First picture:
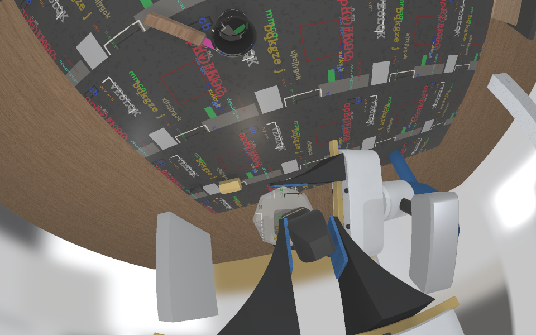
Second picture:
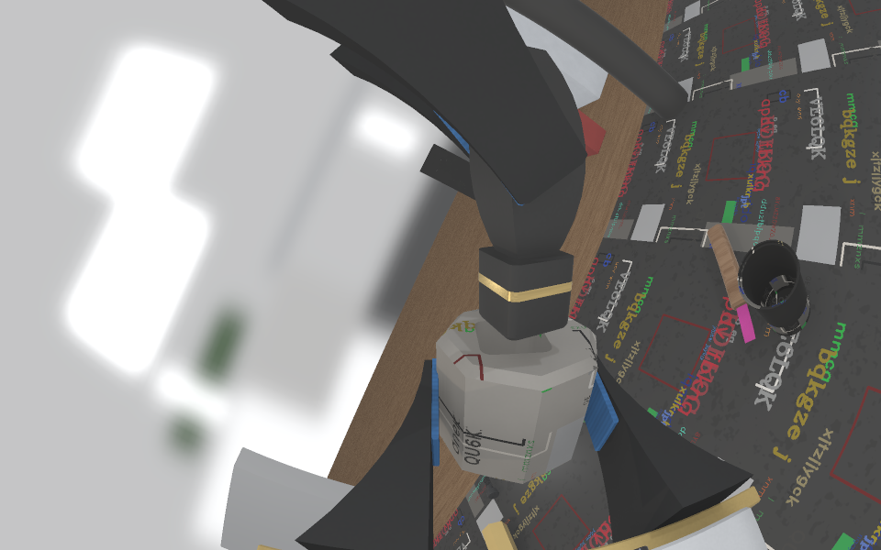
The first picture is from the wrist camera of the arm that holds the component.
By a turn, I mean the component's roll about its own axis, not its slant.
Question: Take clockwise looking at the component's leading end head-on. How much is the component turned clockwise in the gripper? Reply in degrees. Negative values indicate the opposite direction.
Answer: 21
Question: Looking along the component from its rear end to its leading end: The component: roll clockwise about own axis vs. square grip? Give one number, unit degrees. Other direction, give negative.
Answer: -21
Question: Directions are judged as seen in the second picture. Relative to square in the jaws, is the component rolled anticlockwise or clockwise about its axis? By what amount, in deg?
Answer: Anticlockwise, 21°
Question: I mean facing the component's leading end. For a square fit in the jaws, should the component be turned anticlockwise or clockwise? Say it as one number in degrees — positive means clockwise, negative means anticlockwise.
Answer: -21
